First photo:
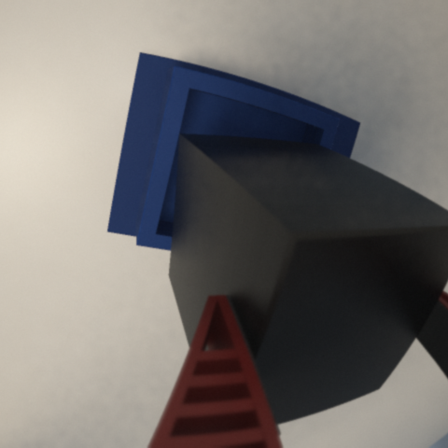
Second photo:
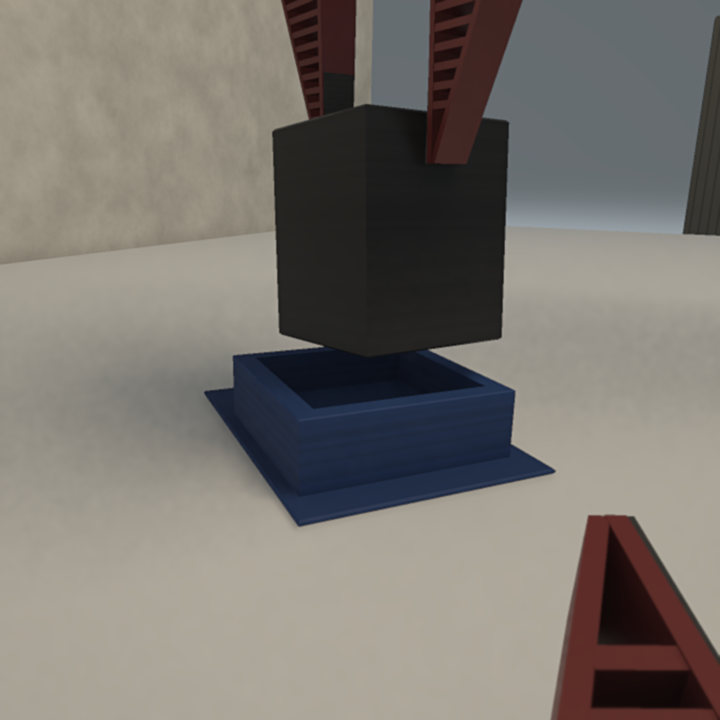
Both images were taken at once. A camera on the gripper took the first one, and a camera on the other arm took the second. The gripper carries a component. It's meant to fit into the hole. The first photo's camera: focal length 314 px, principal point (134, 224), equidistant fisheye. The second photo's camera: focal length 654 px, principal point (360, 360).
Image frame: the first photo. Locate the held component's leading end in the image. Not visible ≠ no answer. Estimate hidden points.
(244, 209)
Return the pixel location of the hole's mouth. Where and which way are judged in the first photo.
(243, 180)
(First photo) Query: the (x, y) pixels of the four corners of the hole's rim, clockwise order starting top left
(189, 88), (324, 129), (279, 254), (155, 234)
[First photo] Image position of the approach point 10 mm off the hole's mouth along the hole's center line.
(251, 188)
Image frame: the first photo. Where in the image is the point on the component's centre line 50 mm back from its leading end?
(315, 291)
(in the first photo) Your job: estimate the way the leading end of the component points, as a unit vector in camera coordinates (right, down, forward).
[-0.08, -0.44, 0.89]
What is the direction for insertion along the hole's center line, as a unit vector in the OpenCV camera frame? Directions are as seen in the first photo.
[0.00, -0.43, 0.90]
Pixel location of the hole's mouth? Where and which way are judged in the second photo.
(363, 371)
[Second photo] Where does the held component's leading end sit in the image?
(386, 337)
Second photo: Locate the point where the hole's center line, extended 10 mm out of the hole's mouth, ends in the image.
(364, 343)
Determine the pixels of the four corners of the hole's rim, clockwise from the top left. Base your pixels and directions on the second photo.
(255, 357), (399, 344), (485, 386), (313, 409)
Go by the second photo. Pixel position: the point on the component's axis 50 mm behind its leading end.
(386, 188)
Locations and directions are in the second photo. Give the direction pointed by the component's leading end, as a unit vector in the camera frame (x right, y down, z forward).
[0.01, 0.98, 0.20]
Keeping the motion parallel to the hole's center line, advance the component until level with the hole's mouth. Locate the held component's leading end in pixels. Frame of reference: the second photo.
(385, 369)
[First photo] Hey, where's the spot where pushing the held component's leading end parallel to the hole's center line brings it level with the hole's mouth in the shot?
(235, 198)
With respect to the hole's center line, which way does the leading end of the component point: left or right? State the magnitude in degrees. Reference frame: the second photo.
Right, 2°
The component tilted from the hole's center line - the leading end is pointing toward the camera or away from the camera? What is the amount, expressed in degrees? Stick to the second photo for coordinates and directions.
Toward, 4°
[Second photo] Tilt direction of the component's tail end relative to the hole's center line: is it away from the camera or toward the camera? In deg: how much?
Away, 4°
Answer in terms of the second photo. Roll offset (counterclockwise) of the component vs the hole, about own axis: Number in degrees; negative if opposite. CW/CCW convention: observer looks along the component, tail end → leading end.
10
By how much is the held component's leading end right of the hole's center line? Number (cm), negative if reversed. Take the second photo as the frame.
0.78
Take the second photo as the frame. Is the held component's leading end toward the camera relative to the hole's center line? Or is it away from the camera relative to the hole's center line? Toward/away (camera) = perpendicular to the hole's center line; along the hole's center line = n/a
Away
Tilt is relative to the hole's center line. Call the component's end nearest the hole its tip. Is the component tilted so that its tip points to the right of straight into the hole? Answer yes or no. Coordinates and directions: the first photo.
no
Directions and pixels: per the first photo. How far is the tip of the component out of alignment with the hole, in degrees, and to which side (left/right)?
4 degrees, left
